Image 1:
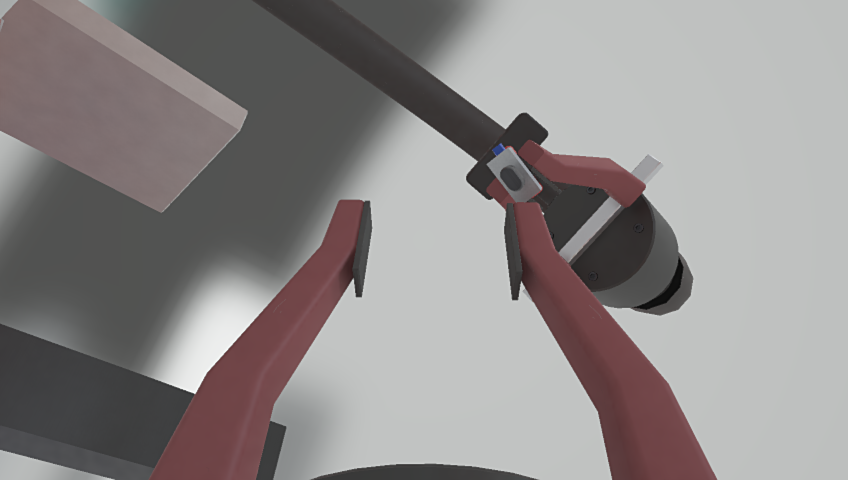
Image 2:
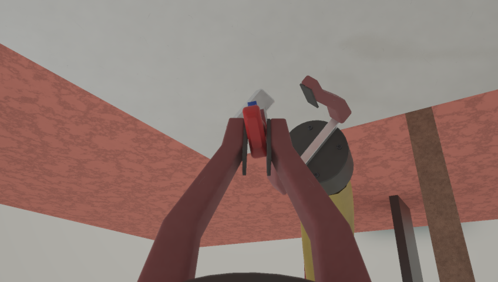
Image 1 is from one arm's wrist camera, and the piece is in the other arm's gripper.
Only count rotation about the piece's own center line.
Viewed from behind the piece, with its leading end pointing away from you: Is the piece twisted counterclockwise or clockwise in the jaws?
counterclockwise
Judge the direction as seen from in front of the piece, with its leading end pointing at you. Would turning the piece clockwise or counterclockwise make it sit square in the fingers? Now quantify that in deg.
counterclockwise, 12°
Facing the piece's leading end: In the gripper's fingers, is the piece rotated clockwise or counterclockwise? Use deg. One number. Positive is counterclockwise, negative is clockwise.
-12
